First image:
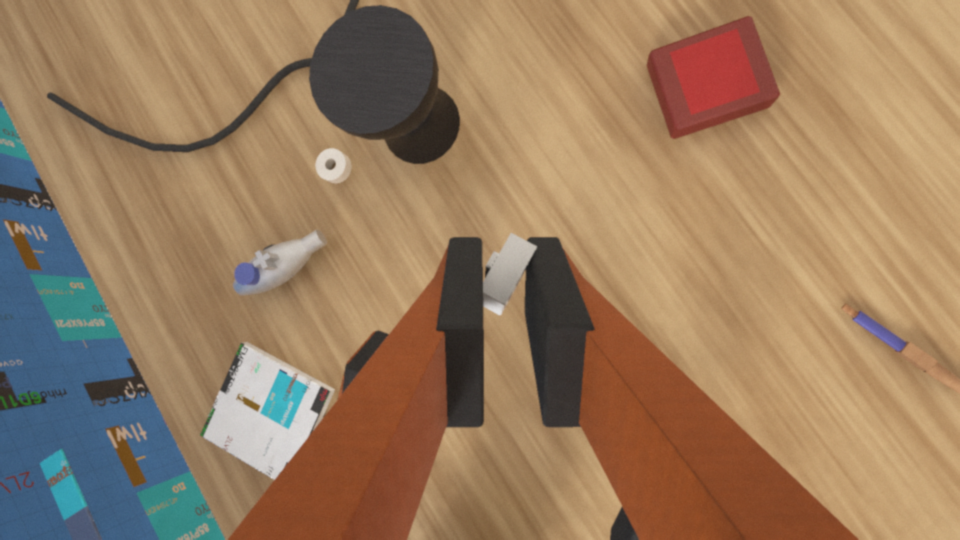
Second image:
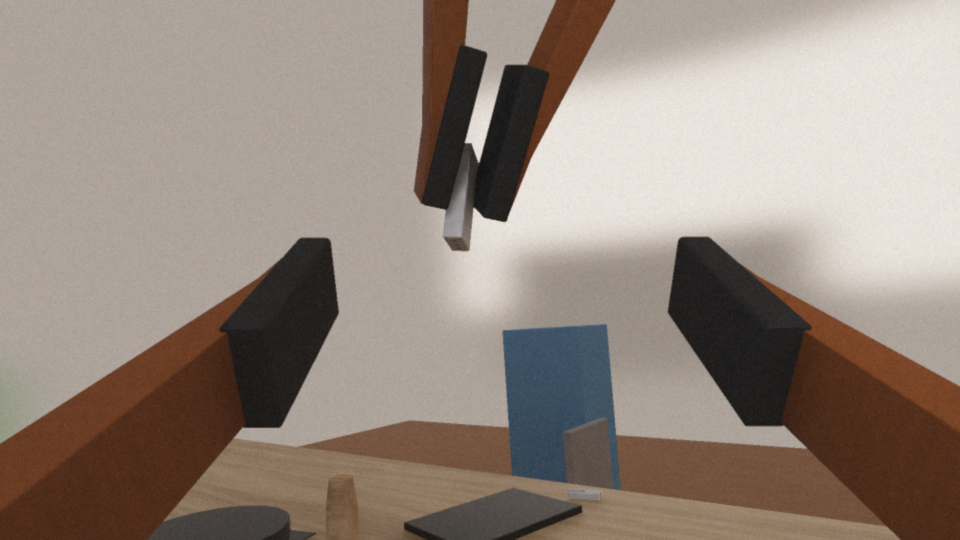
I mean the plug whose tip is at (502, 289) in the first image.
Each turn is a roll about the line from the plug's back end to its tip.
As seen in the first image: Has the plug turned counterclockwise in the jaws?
No
